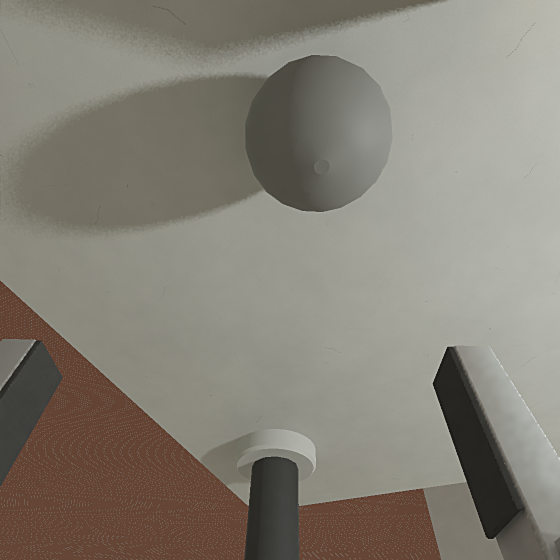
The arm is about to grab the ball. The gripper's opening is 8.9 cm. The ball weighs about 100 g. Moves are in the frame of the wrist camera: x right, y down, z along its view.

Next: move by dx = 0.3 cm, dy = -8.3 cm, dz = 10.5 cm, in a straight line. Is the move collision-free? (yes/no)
no

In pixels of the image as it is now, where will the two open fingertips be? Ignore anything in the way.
(182, 153) and (358, 153)

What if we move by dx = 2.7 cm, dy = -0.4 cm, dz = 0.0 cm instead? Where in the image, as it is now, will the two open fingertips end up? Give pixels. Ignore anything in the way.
(170, 340) and (558, 346)

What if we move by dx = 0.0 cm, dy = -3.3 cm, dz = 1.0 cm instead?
(77, 225) and (421, 228)
